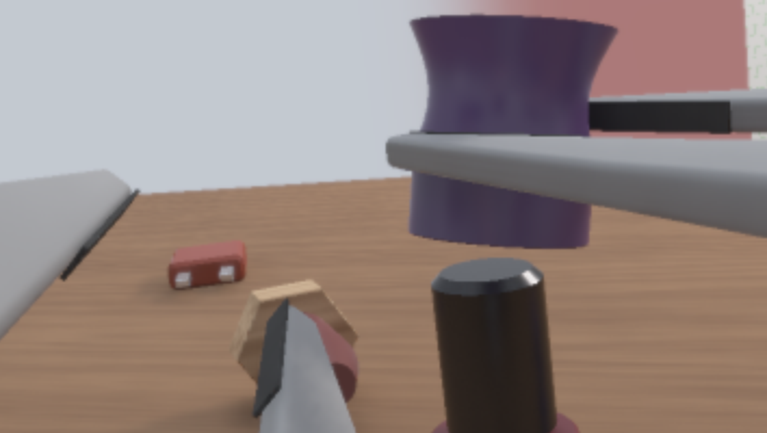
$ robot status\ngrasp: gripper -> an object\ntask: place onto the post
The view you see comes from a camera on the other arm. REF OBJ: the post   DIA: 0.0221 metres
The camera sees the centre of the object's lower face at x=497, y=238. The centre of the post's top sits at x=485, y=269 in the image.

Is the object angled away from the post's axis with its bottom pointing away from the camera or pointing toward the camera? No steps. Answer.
toward
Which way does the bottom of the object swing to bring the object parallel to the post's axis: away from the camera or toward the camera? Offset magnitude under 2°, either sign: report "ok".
away
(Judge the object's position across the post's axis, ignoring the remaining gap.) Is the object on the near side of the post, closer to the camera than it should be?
Yes
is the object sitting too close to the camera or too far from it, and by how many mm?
too close to the camera, 31.0 mm
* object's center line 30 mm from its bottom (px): x=510, y=55
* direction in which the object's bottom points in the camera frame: [-0.06, 1.00, 0.08]
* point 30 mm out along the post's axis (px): x=469, y=118
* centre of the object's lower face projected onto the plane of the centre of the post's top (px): x=504, y=313
